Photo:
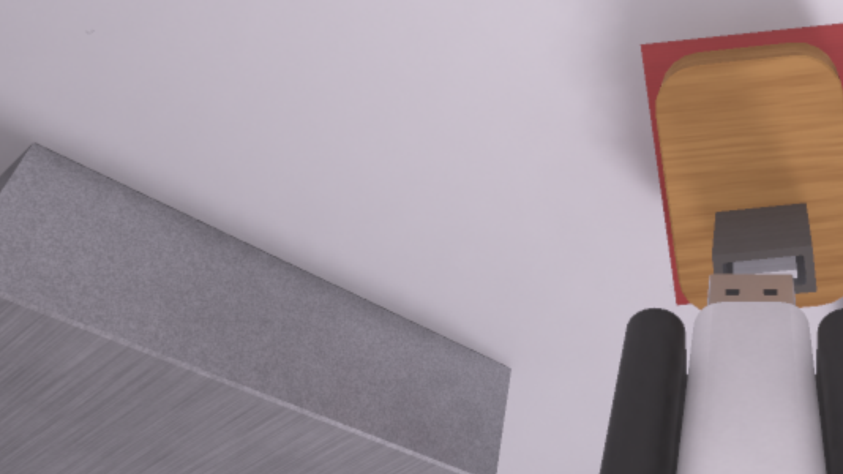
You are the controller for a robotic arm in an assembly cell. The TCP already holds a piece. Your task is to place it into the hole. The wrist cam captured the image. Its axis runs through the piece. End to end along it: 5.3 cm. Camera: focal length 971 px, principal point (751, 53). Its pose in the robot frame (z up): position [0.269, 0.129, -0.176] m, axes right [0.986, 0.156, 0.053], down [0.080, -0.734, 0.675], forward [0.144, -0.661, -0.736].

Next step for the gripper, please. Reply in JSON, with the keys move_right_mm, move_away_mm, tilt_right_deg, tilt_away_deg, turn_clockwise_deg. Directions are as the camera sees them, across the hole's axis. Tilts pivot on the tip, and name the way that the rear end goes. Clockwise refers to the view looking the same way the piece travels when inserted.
{"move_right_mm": 2.0, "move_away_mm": 0.1, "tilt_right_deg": 0, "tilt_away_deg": 0, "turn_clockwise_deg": -6}
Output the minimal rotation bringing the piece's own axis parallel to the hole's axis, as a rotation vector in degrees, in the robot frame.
[0, 0, 0]
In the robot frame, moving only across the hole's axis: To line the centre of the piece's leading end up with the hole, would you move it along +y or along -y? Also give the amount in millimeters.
+y, 0.3 mm
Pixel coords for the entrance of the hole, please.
(764, 273)
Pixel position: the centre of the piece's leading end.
(751, 288)
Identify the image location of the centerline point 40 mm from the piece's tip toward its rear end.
(751, 467)
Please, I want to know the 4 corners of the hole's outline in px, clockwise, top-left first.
(721, 263), (804, 254), (807, 284), (725, 292)
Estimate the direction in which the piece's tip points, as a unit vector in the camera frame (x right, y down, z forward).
[0.00, -0.23, 0.97]
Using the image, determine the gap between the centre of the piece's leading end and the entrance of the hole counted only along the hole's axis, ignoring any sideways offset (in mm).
4.7 mm
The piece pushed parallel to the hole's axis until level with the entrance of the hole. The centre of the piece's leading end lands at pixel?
(751, 273)
